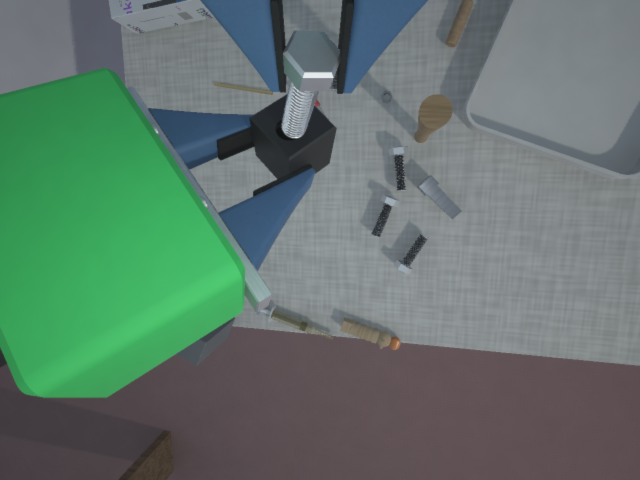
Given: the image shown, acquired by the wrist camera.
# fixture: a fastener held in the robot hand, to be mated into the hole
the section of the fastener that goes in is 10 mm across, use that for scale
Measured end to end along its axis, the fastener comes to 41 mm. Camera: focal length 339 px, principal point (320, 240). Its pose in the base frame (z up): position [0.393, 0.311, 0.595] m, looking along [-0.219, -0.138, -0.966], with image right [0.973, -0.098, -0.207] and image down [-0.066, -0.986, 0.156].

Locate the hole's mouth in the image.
(288, 129)
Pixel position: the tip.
(293, 127)
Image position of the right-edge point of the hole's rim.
(302, 129)
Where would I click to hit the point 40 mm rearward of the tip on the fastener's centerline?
(313, 53)
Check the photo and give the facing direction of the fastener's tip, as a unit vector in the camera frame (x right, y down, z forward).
[-0.22, 0.22, 0.95]
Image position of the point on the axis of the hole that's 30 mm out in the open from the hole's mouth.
(288, 69)
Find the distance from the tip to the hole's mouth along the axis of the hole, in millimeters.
0.9 mm
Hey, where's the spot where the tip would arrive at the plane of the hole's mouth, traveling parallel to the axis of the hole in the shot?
(293, 129)
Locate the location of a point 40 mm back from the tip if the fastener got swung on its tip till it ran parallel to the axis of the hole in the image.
(294, 39)
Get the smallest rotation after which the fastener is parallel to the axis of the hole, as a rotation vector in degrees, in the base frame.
[-5, -6, 5]
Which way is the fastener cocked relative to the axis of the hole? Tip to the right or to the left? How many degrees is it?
left, 8 deg
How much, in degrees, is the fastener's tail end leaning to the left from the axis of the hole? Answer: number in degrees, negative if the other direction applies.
-8
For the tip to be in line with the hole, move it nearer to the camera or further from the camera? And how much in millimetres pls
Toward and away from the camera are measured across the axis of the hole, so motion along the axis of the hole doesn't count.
nearer, 0.1 mm
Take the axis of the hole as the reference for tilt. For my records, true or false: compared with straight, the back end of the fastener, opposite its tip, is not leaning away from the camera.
True
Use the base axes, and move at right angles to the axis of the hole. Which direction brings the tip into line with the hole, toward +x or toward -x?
-x
